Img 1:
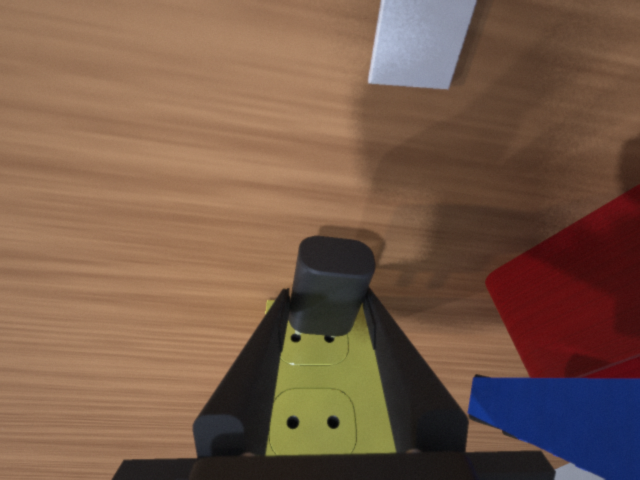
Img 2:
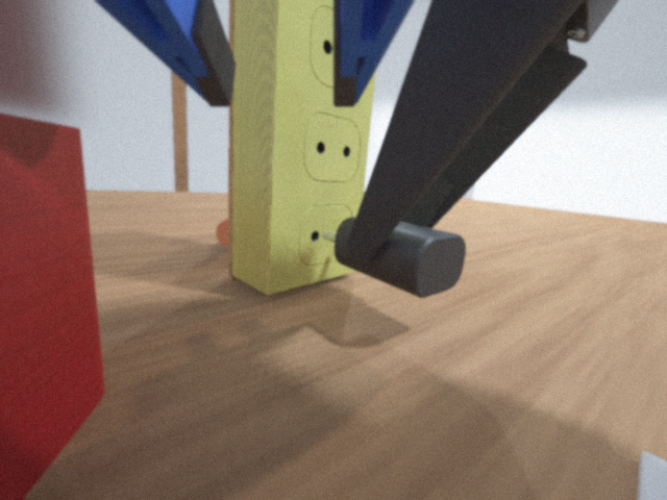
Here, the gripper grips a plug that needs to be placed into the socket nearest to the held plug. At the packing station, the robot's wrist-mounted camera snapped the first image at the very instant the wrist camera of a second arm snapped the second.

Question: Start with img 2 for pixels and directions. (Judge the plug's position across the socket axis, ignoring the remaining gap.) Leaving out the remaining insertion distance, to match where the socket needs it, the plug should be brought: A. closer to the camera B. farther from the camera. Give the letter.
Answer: B
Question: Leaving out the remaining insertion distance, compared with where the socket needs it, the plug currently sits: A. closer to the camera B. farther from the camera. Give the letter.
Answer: A
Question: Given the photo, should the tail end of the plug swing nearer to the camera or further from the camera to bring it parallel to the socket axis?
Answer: Further
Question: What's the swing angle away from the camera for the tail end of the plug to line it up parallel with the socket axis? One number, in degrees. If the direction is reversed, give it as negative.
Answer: 6
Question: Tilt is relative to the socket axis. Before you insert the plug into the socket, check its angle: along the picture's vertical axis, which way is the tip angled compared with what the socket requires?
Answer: Up
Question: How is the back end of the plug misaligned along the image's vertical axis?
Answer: Tilted down
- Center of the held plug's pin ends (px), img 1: x=316, y=333
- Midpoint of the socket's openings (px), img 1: x=312, y=337
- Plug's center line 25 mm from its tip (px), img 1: x=323, y=305
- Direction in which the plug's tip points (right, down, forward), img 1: [-0.16, 0.73, 0.67]
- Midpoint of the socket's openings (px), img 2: x=327, y=234
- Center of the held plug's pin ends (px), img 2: x=338, y=233
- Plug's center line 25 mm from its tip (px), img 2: x=373, y=244
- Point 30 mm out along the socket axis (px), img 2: x=371, y=246
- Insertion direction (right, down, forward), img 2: [-0.71, -0.21, 0.67]
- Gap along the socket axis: 9.3 mm
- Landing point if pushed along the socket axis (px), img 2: x=326, y=230
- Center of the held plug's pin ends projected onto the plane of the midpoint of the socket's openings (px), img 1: x=315, y=342
